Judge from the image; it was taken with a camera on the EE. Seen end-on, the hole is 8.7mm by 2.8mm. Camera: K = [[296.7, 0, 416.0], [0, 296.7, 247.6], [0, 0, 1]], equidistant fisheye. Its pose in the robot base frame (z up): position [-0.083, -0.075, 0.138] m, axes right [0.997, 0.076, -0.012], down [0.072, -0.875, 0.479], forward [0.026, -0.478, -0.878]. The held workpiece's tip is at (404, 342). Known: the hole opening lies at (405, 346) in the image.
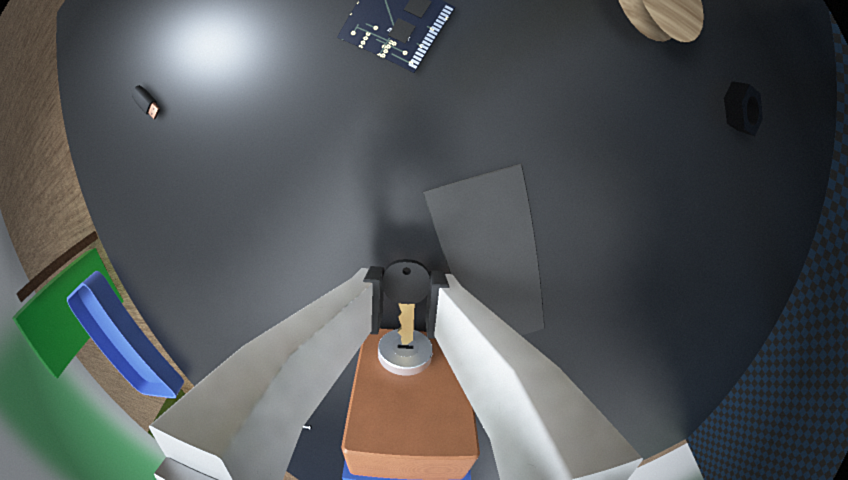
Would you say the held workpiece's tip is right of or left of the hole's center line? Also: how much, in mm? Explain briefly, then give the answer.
Leading end at (404, 342), hole at (405, 346)
Gap along the axis ≈ 3.4 mm
Pushed straight in, it lands at (404, 347)
Its miss has a component of 1.1 px left
Scale that way ≈ 1.84 px/mm
Offset = 1.1 / 1.84 = 0.6 mm
So: 0.6 mm left

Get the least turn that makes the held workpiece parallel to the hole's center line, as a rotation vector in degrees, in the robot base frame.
[8, 0, -2]

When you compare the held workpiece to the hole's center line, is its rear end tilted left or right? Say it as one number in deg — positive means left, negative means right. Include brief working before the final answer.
Leading end at (404, 342)
30 mm back along its center line: (406, 294)
If it were straight, that would be at (408, 299)
The difference has a component of 2.5 px left
At about 2.09 px/mm, that's 2.5 / 2.09 = 1.2 mm
Its rear end leans asin(1.2 / 30) = 2° that way, so its leading end points right
So: 2

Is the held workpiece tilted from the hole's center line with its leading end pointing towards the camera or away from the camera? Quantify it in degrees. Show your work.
Leading end at (404, 342)
30 mm back along its center line: (406, 294)
If it were straight, that would be at (408, 299)
The difference has a component of 5.3 px away from the camera
At about 1.28 px/mm, that's 5.3 / 1.28 = 4.1 mm
Its rear end leans asin(4.1 / 30) = 8° that way, so its leading end points towards the camera
So: 8° towards

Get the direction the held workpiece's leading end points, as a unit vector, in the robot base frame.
[0.04, -0.99, 0.14]

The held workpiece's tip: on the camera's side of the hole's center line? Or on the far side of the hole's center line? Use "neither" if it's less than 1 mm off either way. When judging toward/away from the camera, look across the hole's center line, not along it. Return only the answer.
neither

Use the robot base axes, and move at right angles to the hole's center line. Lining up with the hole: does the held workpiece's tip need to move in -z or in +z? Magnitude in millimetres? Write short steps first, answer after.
Move right ≈ 0.6 mm, along [1.00, 0.00, 0.02]
Move away from the camera ≈ 0.2 mm, along [0.02, 0.00, -1.00]
z: 0.6 × 0.02 + 0.2 × -1.0 = -0.2 mm
So: 0.2 mm -z
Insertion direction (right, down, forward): [-0.08, 0.87, 0.48]
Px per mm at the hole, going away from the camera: 1.3
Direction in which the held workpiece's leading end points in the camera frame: [-0.04, 0.93, 0.35]
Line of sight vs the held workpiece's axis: 51°
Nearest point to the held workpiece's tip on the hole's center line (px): (405, 342)
